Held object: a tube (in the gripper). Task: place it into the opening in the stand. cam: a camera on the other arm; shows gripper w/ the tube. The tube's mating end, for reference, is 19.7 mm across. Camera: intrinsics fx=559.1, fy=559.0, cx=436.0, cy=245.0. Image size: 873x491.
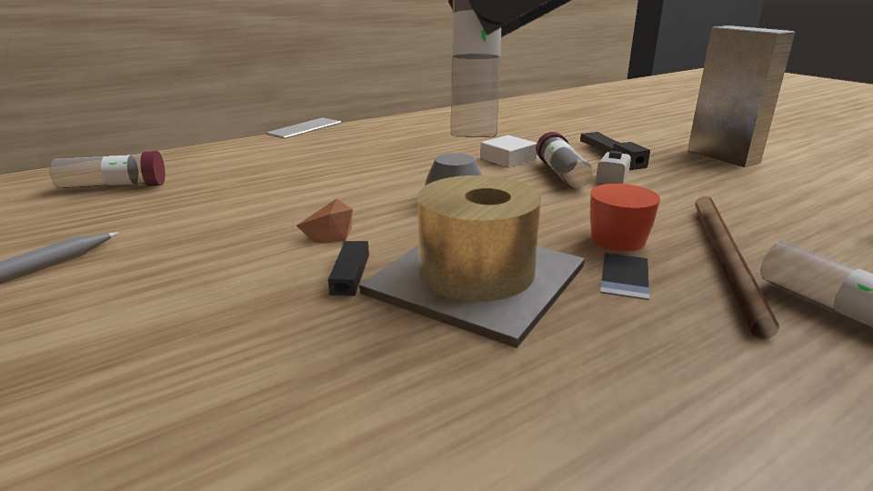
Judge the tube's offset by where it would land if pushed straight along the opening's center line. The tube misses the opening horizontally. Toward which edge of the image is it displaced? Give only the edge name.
left

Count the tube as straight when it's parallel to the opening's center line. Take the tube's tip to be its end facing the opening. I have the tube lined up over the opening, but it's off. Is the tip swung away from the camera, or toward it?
Toward the camera.

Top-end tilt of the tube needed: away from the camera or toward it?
The top end needs tilting 14° toward the camera.
